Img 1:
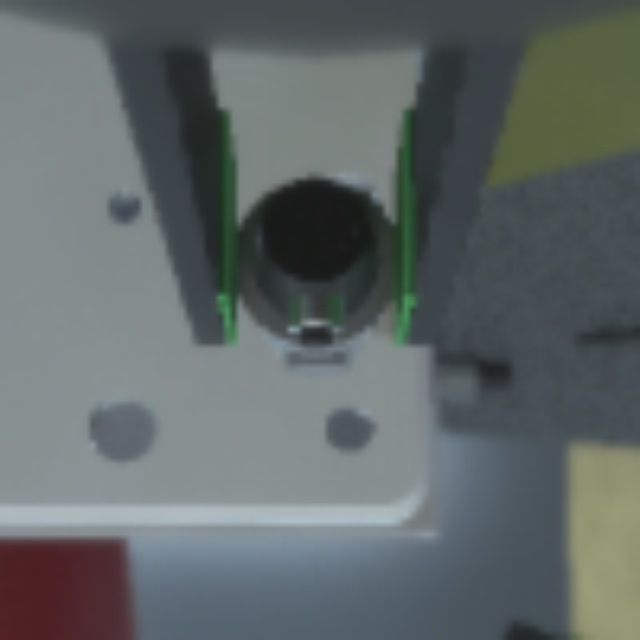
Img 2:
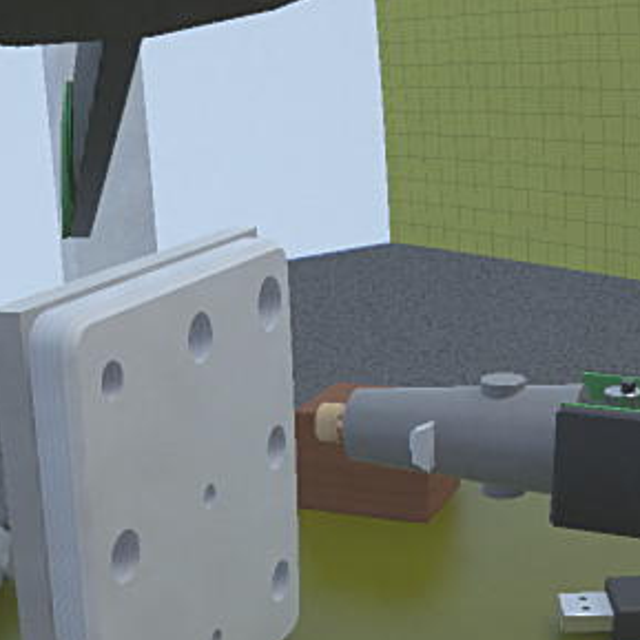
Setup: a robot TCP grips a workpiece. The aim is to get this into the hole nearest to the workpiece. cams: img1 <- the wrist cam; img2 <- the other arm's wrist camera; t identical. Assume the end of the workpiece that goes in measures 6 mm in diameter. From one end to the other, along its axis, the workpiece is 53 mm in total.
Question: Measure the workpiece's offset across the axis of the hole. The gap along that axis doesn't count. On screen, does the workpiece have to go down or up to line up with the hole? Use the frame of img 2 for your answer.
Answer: Up
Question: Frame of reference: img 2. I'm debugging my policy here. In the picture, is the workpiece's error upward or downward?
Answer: Downward
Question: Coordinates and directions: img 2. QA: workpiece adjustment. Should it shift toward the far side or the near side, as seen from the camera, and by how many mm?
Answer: Near side, 5.3 mm
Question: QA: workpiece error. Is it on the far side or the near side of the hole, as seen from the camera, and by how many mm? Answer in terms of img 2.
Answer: Far side, 5.3 mm
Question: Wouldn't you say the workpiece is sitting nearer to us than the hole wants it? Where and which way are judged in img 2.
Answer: No
